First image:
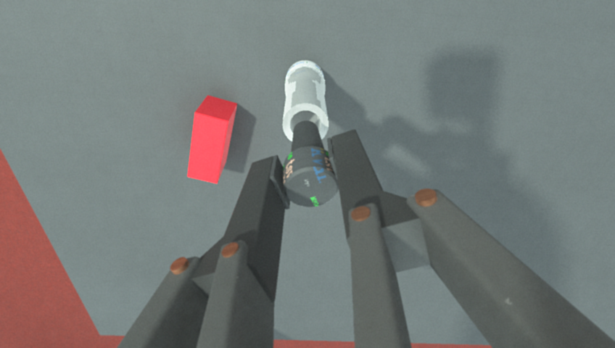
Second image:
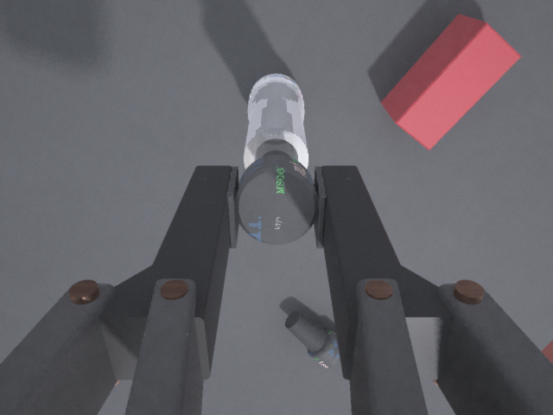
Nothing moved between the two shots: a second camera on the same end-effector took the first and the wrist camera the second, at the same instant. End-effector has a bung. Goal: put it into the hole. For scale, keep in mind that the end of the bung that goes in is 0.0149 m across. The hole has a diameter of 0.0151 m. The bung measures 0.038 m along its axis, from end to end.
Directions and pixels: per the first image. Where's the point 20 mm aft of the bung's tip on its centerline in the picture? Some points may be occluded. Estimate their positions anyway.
(308, 158)
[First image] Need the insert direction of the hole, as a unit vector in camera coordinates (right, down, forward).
[-0.01, -0.55, 0.83]
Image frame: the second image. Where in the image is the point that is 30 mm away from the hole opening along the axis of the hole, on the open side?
(276, 201)
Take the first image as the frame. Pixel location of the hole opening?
(305, 125)
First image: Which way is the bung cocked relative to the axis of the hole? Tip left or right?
Left
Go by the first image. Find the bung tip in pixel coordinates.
(305, 131)
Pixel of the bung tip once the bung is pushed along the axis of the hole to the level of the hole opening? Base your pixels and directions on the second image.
(276, 159)
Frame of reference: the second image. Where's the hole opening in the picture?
(276, 159)
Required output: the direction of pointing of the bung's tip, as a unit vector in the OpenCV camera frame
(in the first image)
[-0.06, -0.67, 0.74]
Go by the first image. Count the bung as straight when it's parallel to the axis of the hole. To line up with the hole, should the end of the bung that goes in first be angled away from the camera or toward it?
away
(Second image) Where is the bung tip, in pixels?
(276, 167)
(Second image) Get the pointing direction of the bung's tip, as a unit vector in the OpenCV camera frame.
[0.00, -0.34, 0.94]
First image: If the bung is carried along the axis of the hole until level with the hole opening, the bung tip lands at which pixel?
(305, 125)
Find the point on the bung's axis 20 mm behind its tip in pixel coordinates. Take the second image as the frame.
(276, 186)
